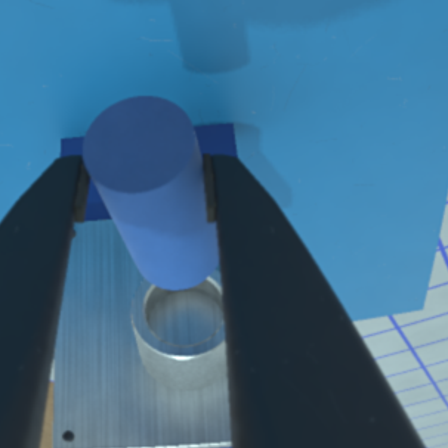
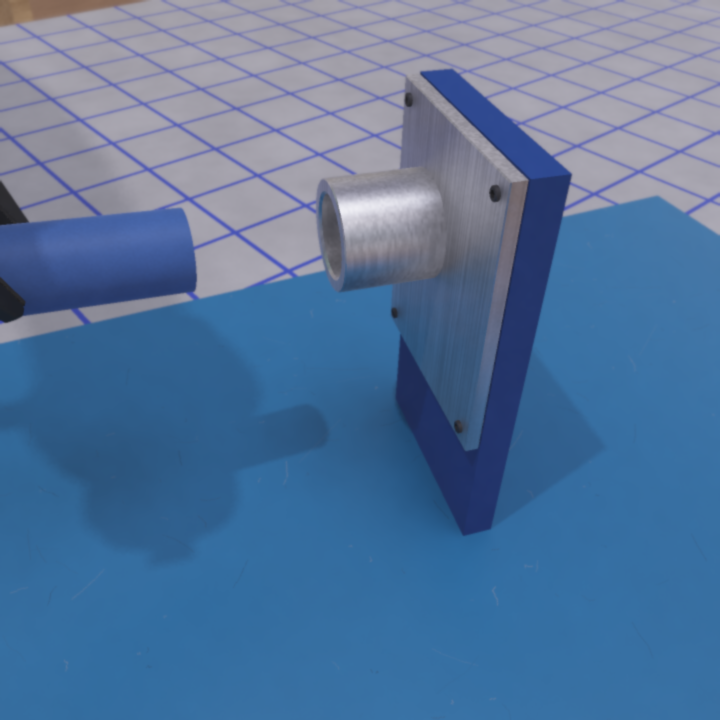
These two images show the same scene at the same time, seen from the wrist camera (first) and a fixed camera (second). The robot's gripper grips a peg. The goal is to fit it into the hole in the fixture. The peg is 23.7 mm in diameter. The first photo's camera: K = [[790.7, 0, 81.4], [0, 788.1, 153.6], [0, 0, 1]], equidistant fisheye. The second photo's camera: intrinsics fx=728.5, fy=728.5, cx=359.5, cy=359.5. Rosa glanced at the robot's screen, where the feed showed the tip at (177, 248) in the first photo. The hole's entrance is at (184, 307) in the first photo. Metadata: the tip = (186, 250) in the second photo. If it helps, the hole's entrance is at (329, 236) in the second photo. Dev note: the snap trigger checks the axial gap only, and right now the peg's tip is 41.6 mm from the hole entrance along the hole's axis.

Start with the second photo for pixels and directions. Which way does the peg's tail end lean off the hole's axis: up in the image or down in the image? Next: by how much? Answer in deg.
0.7° up
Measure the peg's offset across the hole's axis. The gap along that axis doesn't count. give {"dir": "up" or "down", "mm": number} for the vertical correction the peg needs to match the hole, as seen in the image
{"dir": "down", "mm": 1.6}
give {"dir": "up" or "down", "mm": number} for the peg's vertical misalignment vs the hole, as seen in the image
{"dir": "up", "mm": 1.6}
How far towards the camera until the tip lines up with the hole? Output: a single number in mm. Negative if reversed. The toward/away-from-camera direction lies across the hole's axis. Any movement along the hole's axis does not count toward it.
-1.0
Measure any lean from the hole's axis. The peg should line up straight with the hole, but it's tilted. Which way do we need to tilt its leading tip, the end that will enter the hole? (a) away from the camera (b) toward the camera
b
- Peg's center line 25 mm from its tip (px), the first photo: (161, 205)
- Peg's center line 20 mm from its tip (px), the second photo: (113, 259)
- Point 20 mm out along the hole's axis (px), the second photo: (263, 245)
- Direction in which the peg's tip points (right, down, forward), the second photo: [0.92, -0.18, 0.36]
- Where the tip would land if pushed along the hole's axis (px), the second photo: (329, 230)
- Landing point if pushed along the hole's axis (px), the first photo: (184, 313)
